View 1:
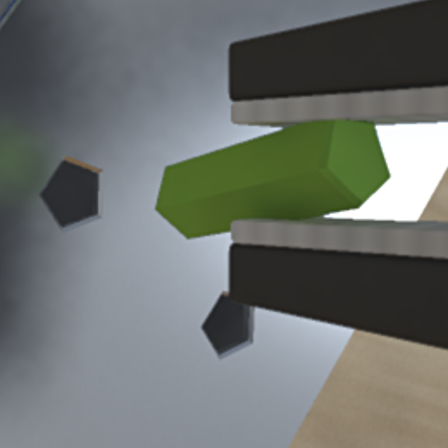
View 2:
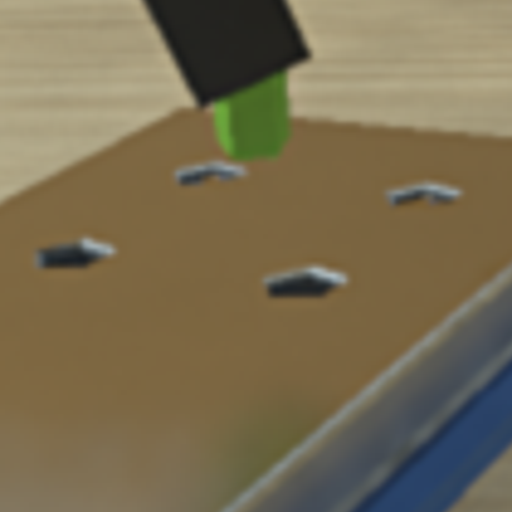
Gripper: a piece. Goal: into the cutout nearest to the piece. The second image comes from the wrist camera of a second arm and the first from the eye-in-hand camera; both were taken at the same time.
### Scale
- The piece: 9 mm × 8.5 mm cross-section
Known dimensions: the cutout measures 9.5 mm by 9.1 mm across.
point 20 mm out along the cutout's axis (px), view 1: (158, 208)
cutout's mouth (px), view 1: (75, 194)
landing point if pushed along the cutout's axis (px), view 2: (268, 289)
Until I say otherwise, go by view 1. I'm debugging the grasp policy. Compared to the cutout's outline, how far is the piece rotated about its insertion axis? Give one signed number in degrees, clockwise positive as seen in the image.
-13°
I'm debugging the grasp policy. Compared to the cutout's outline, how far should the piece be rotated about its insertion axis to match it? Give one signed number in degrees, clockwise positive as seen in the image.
13°
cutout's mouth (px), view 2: (302, 283)
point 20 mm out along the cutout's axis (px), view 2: (289, 130)
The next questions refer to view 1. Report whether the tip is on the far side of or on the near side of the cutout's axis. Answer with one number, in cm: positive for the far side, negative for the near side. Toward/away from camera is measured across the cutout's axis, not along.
+0.42
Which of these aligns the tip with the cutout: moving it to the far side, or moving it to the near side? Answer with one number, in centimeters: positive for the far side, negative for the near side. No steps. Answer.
-0.42
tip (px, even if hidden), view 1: (183, 200)
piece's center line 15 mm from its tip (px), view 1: (272, 178)
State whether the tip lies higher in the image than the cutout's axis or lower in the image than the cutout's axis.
higher
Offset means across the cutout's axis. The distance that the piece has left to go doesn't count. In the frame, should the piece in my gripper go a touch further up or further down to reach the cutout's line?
down
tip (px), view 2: (255, 145)
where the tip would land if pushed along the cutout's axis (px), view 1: (102, 188)
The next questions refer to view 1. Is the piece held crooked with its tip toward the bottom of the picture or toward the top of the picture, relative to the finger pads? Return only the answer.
down
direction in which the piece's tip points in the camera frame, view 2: [-0.01, 0.82, 0.57]
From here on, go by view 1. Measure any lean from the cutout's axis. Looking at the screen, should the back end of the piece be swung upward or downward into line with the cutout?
downward
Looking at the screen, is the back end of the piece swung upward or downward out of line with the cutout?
upward
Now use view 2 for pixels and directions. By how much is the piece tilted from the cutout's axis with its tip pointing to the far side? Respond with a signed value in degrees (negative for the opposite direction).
+14
